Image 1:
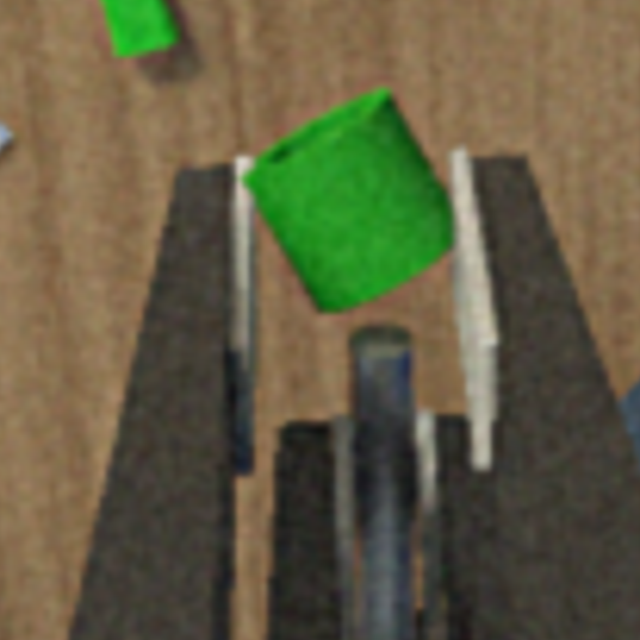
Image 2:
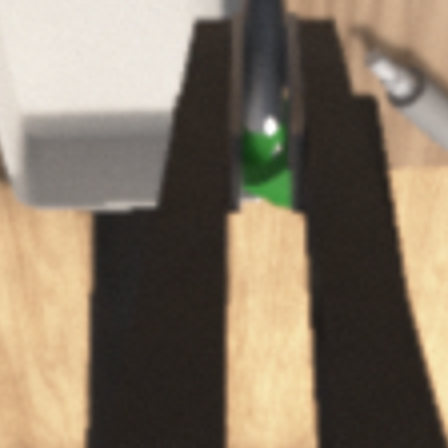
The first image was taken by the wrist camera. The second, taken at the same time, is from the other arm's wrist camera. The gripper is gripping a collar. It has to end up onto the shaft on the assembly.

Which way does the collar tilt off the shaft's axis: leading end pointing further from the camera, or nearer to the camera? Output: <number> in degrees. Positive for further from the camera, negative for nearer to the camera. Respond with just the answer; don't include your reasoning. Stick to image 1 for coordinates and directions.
-16
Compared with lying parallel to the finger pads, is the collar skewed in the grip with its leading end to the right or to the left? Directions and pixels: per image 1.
right
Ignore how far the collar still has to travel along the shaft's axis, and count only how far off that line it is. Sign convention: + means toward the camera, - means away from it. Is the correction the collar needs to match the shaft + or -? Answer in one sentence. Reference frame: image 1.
The correction is +.
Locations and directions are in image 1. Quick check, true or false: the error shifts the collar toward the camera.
False
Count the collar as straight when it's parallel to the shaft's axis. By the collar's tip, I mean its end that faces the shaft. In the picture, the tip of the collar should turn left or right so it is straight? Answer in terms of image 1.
left
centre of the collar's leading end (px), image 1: (391, 268)
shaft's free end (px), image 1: (380, 340)
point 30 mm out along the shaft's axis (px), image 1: (375, 58)
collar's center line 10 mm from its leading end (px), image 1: (340, 179)
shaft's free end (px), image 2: (263, 117)
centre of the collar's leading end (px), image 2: (255, 137)
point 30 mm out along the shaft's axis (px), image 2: (261, 219)
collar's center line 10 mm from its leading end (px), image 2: (282, 155)
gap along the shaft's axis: 7.3 mm
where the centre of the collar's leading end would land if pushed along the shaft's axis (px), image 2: (255, 110)
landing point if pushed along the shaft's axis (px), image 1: (392, 333)
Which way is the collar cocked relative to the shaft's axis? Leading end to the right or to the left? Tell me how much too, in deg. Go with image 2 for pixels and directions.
28 degrees left
